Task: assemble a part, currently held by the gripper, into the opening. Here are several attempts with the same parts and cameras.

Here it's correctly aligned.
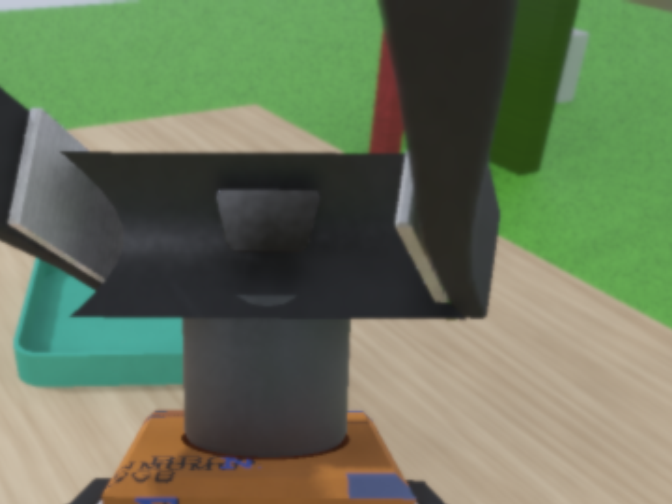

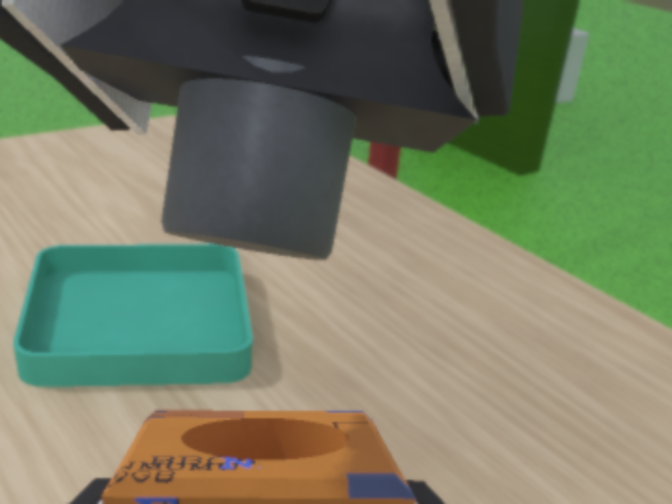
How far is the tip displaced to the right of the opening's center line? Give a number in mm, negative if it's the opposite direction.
-3.2
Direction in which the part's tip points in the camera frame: [-0.17, 0.97, 0.18]

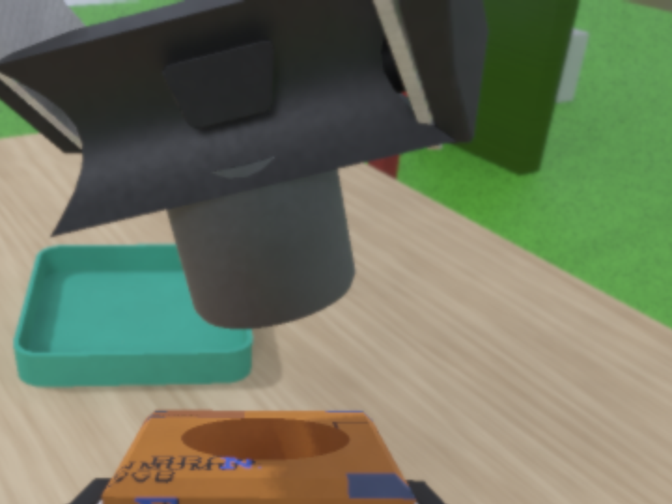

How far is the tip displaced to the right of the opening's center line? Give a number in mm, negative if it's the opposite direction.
1.3
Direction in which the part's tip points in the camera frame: [0.22, 0.83, 0.52]

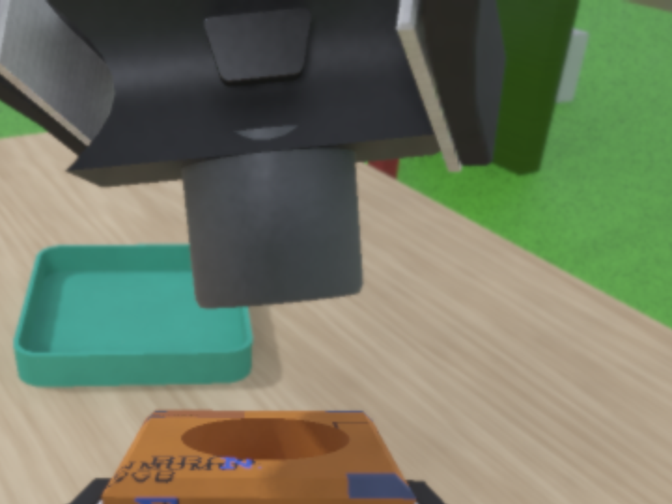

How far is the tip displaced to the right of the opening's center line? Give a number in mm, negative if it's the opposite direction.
2.0
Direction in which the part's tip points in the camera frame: [0.09, 0.97, 0.22]
